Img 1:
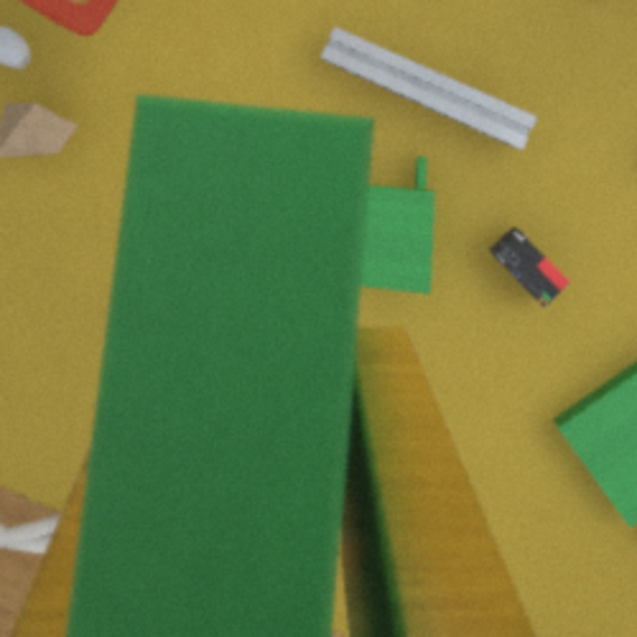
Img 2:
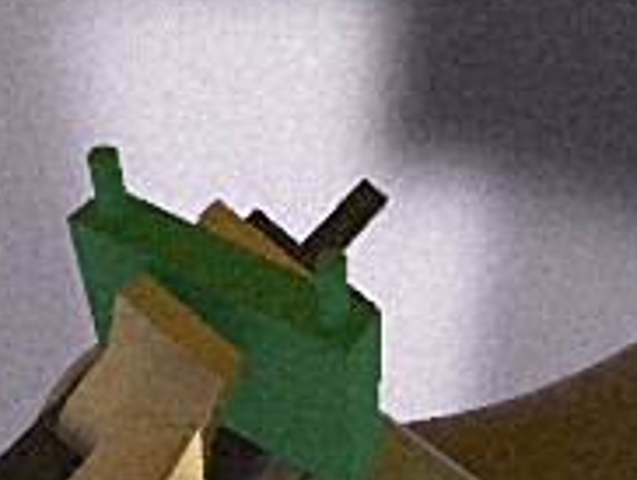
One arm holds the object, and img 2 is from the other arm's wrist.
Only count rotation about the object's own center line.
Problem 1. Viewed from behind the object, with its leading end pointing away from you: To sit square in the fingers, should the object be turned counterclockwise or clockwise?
counterclockwise
